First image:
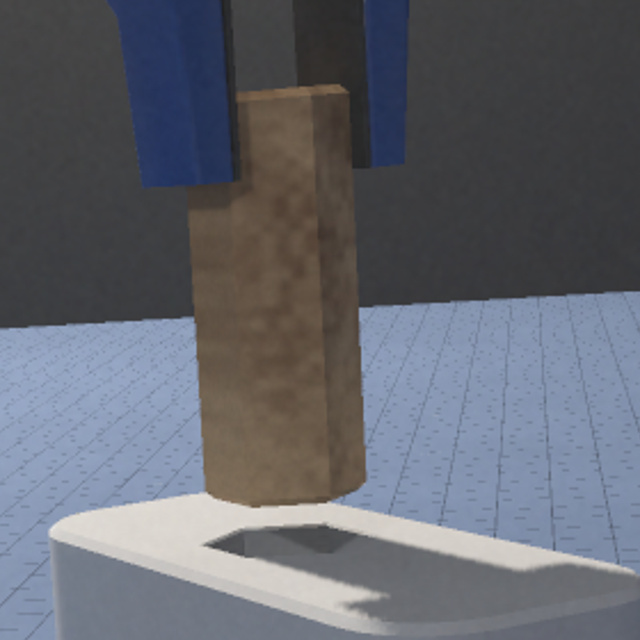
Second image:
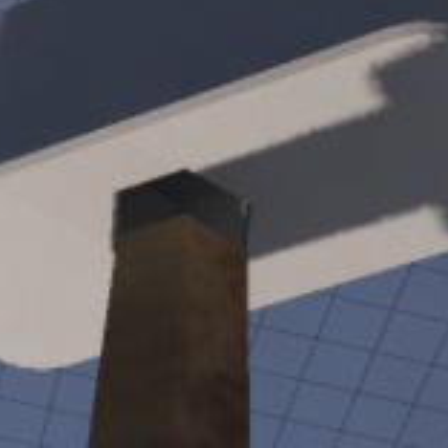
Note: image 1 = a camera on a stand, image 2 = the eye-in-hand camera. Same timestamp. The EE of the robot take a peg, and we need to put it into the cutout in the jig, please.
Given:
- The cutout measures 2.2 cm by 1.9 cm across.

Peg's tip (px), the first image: (285, 494)
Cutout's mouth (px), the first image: (288, 539)
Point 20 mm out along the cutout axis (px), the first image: (280, 387)
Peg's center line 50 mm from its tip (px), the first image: (265, 102)
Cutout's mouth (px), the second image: (180, 229)
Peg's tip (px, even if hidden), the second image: (180, 264)
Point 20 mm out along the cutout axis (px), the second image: (170, 356)
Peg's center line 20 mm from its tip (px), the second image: (170, 402)
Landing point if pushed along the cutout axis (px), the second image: (182, 229)
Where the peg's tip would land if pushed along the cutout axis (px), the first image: (288, 540)

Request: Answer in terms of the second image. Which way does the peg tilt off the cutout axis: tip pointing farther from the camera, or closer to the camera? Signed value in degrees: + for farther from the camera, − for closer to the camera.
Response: 0
